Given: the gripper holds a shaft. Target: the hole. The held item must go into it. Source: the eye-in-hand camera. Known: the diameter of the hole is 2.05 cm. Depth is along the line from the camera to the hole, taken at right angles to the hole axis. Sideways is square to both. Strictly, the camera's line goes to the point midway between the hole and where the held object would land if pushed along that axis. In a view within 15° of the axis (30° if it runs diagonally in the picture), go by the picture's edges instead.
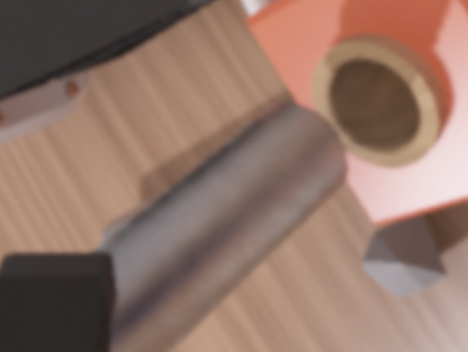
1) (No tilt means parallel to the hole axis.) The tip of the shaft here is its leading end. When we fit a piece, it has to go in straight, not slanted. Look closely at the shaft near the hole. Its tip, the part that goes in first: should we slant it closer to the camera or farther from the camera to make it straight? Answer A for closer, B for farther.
B
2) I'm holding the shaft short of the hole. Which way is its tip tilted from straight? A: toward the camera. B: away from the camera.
A
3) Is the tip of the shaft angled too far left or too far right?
Too far right
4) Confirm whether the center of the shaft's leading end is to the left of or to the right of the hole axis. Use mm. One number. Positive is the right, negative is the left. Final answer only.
-3.7
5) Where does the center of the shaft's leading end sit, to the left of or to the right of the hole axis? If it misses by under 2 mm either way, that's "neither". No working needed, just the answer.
left
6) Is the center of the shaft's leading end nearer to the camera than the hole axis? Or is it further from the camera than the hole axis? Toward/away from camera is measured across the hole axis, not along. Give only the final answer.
further
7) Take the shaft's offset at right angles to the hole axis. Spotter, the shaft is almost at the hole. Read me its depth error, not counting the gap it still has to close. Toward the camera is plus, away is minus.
-4.6 mm
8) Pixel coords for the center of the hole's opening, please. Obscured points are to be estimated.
(372, 106)
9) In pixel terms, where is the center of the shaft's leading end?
(311, 141)
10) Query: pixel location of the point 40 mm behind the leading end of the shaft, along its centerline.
(159, 276)
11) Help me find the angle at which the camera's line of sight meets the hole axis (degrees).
42°
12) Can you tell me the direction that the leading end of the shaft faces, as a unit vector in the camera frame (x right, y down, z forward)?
[0.62, -0.44, 0.65]
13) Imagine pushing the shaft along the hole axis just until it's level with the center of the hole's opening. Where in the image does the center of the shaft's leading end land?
(347, 105)
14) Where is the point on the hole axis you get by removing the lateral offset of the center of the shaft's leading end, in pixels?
(337, 142)
